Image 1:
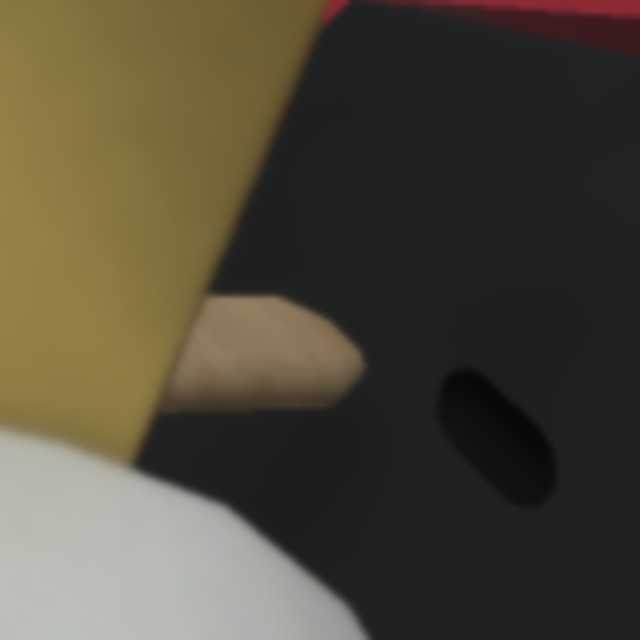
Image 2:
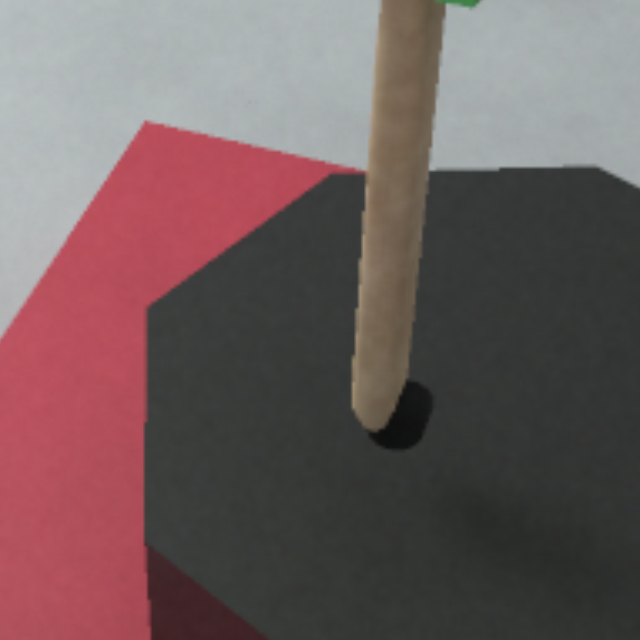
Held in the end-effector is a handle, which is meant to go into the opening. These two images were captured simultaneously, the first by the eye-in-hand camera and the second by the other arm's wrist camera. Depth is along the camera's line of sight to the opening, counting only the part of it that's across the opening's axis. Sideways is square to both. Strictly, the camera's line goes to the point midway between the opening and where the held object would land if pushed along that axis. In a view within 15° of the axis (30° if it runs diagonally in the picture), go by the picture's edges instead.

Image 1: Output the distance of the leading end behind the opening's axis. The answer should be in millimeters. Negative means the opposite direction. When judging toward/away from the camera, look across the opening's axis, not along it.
5.7
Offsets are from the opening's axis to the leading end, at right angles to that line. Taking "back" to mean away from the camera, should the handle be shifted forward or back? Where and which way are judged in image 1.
forward
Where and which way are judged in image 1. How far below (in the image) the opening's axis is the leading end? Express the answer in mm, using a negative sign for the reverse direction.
-6.7
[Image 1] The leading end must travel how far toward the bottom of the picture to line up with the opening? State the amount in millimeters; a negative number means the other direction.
6.7
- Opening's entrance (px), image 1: (495, 436)
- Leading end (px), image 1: (336, 350)
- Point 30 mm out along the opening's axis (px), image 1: (197, 451)
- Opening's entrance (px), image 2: (400, 414)
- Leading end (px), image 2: (377, 411)
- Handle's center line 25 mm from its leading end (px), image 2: (391, 248)
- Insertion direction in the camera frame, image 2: [0.03, 0.70, 0.71]
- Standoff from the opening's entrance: 9.4 mm
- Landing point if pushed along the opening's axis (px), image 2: (371, 463)
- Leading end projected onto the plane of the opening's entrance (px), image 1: (422, 348)
